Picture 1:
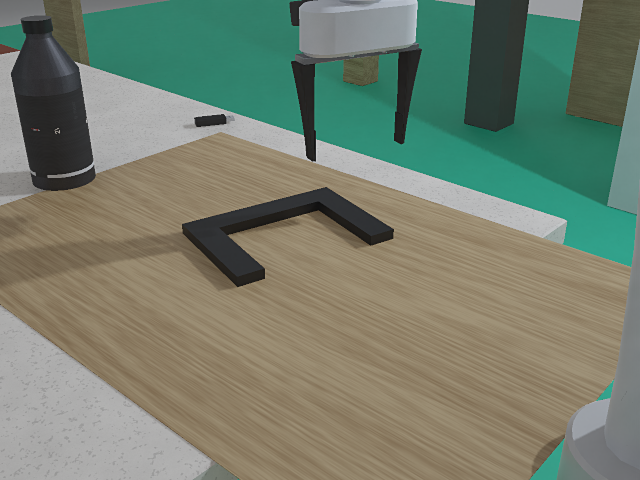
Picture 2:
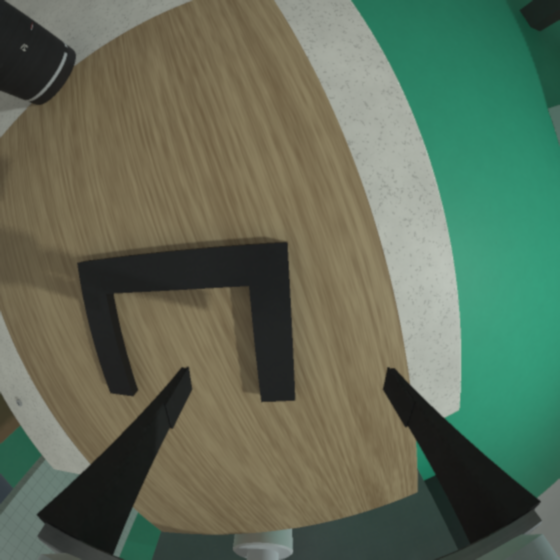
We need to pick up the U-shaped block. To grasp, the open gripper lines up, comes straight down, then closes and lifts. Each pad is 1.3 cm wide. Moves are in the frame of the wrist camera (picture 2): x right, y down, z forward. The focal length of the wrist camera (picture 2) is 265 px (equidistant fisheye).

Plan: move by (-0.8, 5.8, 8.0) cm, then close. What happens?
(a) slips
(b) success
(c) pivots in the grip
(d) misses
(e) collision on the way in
d

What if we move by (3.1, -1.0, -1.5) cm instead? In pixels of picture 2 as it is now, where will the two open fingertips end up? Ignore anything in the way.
(251, 373) and (455, 361)

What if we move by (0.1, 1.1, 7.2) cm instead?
(223, 358) and (349, 359)

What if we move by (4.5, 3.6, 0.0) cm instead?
(282, 443) and (444, 424)

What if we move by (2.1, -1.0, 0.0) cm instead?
(233, 360) and (423, 355)
